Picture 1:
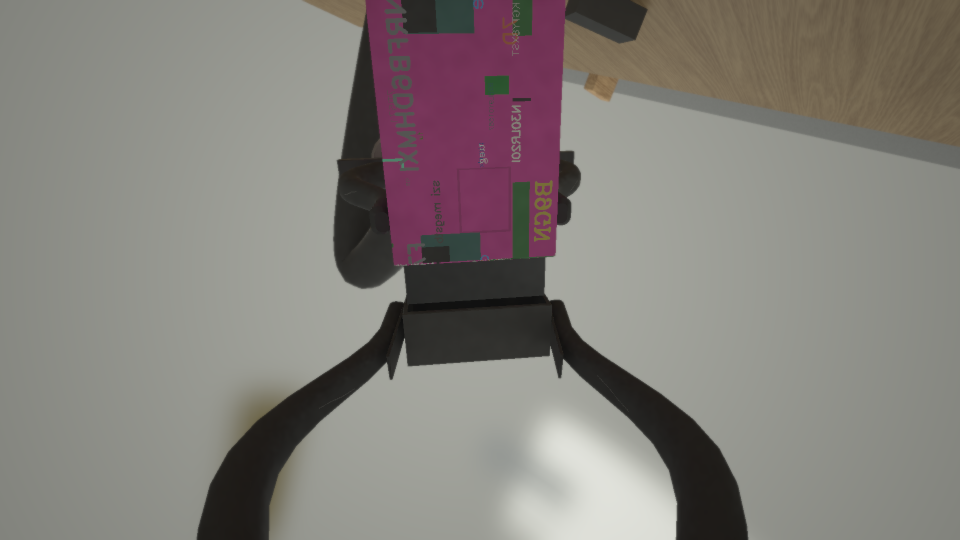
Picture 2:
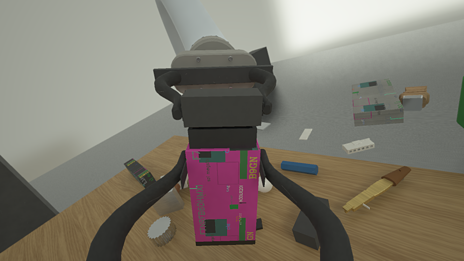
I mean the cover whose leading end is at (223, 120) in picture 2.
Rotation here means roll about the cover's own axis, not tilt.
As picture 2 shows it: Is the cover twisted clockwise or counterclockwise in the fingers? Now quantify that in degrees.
clockwise, 6°
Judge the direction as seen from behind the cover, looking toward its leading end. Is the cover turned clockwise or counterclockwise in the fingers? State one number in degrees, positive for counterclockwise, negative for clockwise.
-6
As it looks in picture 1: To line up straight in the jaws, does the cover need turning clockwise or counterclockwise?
clockwise
